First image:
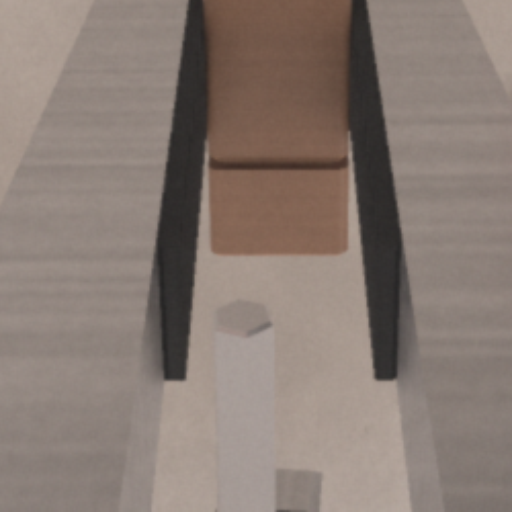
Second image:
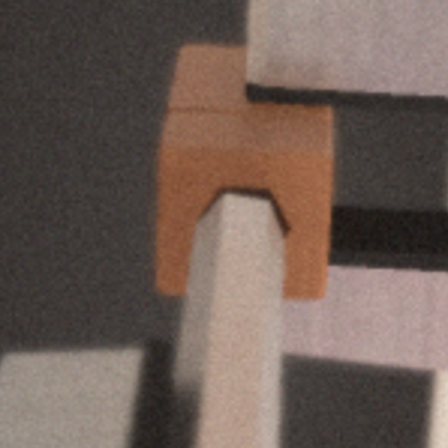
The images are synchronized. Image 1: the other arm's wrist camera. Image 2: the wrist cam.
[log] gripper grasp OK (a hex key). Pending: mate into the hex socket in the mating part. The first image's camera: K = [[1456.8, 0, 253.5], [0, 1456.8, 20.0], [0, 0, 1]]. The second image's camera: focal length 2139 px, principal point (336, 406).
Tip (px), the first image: (242, 315)
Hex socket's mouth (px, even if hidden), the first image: (278, 220)
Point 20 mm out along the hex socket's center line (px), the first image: (280, 436)
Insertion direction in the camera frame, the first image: [-0.01, -0.92, -0.39]
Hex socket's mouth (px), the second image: (243, 226)
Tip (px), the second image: (240, 231)
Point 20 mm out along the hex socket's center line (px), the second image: (232, 358)
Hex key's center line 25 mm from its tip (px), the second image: (224, 418)
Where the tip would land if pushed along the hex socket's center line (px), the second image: (244, 183)
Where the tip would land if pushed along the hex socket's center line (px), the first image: (240, 220)
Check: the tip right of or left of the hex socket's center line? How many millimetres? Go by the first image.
Left, 2.9 mm
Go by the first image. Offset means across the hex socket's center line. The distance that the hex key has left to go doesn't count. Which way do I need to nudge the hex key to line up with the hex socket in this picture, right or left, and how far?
Right, 2.9 mm
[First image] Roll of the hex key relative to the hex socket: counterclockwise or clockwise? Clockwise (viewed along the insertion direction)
Clockwise
